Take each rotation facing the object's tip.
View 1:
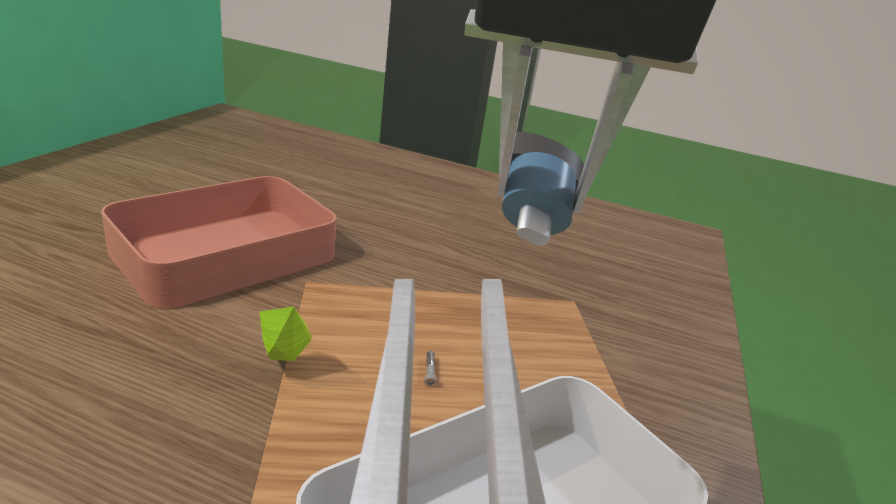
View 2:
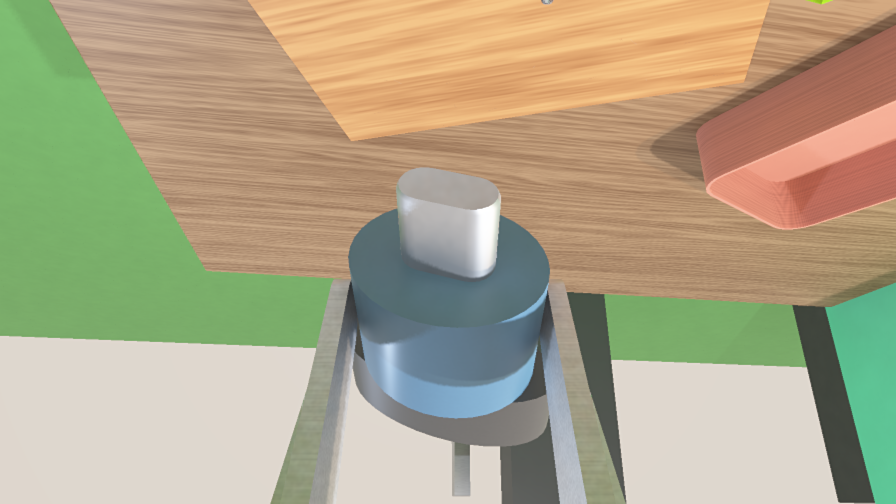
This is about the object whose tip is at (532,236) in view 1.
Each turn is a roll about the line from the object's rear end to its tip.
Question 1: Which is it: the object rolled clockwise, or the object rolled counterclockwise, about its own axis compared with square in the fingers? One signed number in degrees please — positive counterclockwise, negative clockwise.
-18
